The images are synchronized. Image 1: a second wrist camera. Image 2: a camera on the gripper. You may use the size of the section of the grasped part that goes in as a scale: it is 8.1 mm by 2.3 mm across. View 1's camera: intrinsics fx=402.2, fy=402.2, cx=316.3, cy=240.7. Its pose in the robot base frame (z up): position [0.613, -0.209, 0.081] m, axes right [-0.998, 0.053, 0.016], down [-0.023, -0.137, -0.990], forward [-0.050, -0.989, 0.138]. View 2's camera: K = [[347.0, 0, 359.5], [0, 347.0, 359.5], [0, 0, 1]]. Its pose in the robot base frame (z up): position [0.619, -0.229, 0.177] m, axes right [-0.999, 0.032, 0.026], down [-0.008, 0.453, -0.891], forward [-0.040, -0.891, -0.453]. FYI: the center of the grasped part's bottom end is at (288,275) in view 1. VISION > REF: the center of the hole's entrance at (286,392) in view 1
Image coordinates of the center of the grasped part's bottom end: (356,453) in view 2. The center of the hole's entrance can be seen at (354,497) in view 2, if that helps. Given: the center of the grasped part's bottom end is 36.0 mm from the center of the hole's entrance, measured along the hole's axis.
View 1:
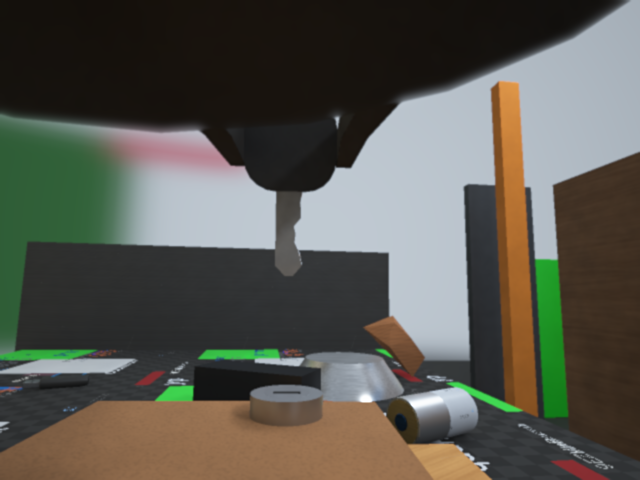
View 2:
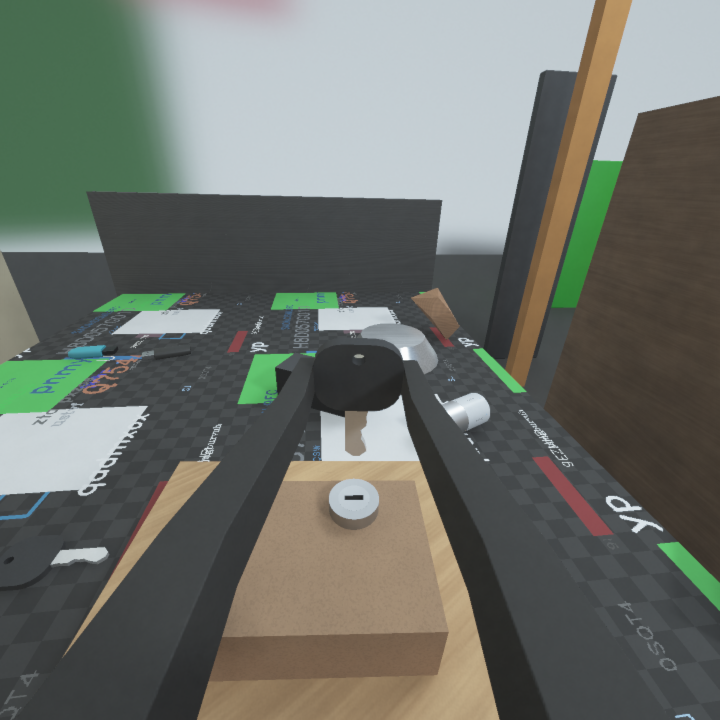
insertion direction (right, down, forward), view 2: [-0.03, 0.89, 0.45]
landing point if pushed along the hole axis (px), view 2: (354,519)
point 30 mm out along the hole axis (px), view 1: (289,295)
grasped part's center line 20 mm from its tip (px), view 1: (289,207)
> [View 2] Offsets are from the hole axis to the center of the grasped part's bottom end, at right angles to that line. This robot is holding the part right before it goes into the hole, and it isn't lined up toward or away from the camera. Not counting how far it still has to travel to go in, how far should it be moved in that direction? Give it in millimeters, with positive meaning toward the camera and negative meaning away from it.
-11 mm
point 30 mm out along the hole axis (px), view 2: (355,445)
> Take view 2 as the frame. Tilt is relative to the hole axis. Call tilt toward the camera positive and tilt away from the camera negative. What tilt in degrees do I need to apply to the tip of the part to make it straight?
+12°
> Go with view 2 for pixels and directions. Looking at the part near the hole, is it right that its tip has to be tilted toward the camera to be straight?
Yes
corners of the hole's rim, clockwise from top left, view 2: (344,495), (363,495), (363,500), (344,500)
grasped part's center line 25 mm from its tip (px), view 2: (357,406)
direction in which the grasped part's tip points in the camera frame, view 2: [-0.03, 0.78, 0.62]
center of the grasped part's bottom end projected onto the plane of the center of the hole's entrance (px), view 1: (285,402)
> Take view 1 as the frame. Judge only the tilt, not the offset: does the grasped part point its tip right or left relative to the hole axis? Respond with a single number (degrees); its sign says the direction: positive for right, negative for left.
1
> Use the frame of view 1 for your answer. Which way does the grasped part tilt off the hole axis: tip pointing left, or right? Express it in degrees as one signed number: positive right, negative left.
1
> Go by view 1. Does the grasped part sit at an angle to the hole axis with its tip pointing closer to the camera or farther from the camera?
farther
